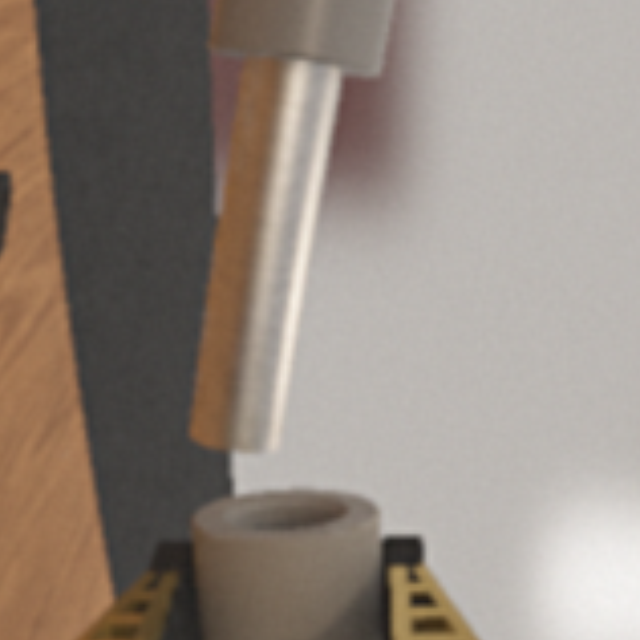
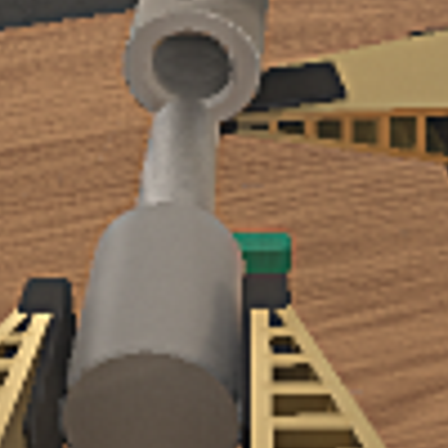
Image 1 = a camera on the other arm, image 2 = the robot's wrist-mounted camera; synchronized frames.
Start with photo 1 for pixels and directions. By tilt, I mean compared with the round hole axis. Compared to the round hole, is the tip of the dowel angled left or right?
Left.
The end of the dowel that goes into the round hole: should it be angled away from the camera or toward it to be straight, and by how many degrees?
Toward the camera, 6°
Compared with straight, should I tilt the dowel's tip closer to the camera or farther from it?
Closer to the camera.
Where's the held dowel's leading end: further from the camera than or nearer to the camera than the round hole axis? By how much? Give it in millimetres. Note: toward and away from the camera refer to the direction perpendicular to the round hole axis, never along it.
1.4 mm further
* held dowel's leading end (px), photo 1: x=235, y=438
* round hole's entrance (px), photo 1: x=285, y=512
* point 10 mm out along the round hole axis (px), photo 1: x=282, y=442
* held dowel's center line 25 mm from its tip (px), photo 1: x=261, y=260
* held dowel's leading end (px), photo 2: x=185, y=130
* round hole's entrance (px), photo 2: x=191, y=70
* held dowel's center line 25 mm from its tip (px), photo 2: x=177, y=189
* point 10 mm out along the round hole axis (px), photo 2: x=185, y=99
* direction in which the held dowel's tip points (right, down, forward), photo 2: [-0.01, -0.56, 0.83]
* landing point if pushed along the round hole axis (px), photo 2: x=191, y=99
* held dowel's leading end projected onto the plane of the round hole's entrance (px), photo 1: x=240, y=512
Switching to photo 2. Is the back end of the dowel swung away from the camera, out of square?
No
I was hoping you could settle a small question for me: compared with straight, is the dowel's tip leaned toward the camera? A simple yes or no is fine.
No
